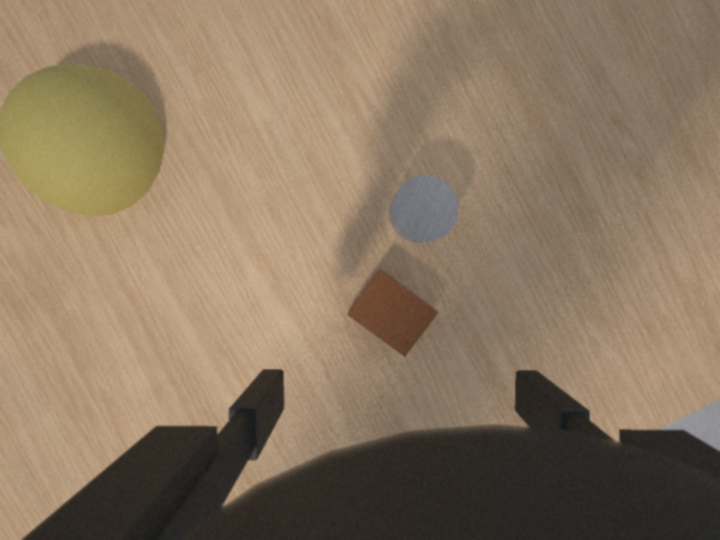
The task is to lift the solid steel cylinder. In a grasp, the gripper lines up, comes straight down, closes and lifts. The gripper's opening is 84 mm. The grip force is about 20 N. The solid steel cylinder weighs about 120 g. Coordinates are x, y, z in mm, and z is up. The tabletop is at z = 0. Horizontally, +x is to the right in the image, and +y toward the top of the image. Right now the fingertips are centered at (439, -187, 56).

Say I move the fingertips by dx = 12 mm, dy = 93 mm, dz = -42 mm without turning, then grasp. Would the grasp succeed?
No

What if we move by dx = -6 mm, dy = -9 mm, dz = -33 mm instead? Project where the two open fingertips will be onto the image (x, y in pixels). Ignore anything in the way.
(286, 383) and (474, 384)

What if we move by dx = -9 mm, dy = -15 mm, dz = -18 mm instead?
(273, 409) and (477, 411)

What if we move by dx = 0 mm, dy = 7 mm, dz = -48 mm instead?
(304, 341) and (480, 342)
